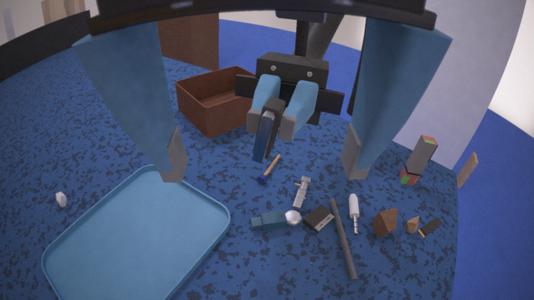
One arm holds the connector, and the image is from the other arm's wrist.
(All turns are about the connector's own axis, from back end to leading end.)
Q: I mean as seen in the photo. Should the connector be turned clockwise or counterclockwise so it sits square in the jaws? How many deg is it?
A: 8 degrees counterclockwise
